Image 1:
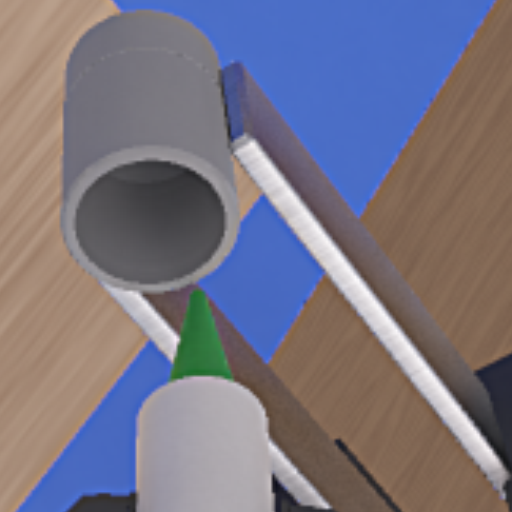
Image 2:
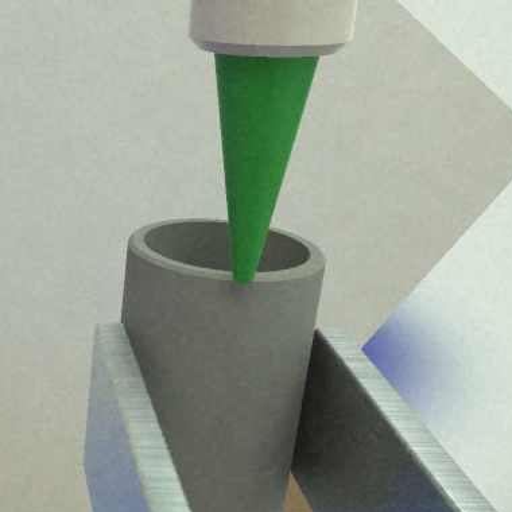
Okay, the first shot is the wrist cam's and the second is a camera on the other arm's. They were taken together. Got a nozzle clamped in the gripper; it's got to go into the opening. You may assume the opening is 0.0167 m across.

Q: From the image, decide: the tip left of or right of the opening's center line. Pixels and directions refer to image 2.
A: Right
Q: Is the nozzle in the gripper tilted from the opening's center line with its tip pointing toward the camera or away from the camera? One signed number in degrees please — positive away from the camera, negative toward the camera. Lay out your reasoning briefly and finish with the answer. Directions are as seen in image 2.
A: If it were straight, the nozzle would be seen about 71° from end-on
It's seen about 72° from end-on
Its back end leans 72 - 71 = 1° away from the camera, so its tip points toward the camera
Answer: -1
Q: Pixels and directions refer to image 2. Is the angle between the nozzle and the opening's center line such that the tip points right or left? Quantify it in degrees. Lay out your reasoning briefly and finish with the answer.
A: Tip at [243, 280]
20 mm back along its center line: [266, 57]
If it were straight, that would be at [274, 57]
The difference has a component of 8.0 px left
At about 12.24 px/mm, that's 8.0 / 12.24 = 0.7 mm
Its back end leans asin(0.7 / 20) = 2° that way, so its tip points right
Answer: Right, 2°
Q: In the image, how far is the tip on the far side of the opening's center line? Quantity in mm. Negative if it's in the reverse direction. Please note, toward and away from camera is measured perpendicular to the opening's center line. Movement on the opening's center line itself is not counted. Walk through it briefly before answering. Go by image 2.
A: Image 2: tip at [243, 280], opening at [225, 244]
Image 1: tip at [197, 295], opening at [150, 223]
Let g be the gap along the axis, d the offset away from image 2's camera, and s the offset to the right in image 2
s ≈ 2.1 mm
In image 2 it looks -3.1 mm out along the axis: 0.96 g + 0.29 d = -3.1
In image 1 it looks 8.4 mm out along the axis: 0.58 g - 0.79 d - 0.22 s = 8.4
Solving: g = 0.1 mm, d = -11.1 mm
Answer: -11.1
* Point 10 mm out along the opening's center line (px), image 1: [153, 278]
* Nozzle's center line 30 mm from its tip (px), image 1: [203, 483]
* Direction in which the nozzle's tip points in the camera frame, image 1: [0.01, -0.59, 0.81]
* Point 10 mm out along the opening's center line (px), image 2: [238, 148]
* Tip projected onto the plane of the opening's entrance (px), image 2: [242, 282]
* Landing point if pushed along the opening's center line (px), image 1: [197, 294]
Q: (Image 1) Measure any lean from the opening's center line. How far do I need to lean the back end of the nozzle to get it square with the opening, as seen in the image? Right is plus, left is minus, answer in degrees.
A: 2°
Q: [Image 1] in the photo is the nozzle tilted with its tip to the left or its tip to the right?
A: right
